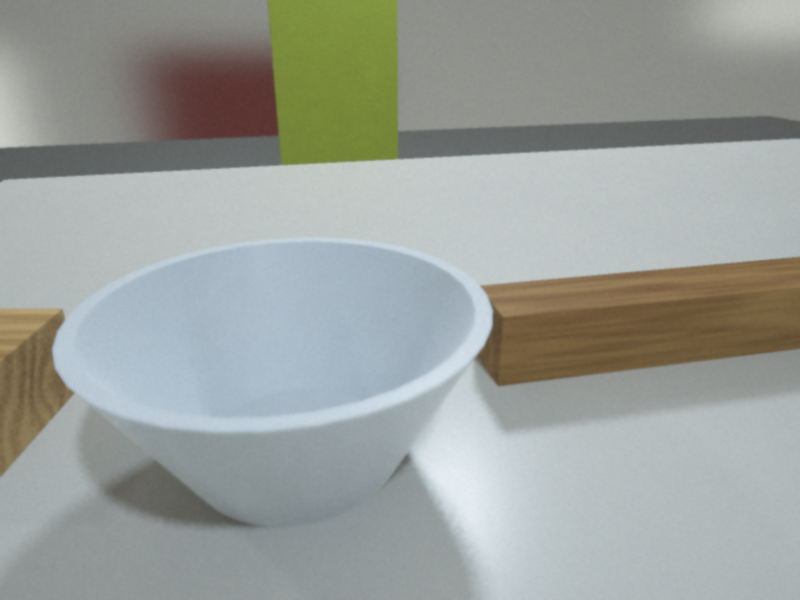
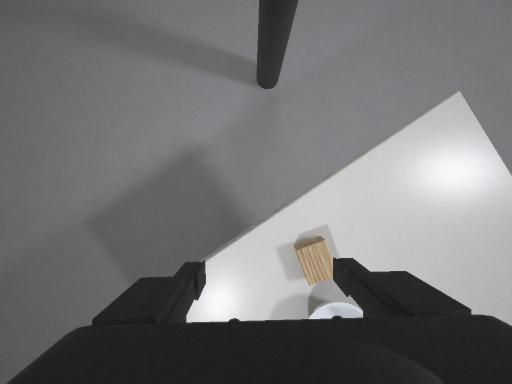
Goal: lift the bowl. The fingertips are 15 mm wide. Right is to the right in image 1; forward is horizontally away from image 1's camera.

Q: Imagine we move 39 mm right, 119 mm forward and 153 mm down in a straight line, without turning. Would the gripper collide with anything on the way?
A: No
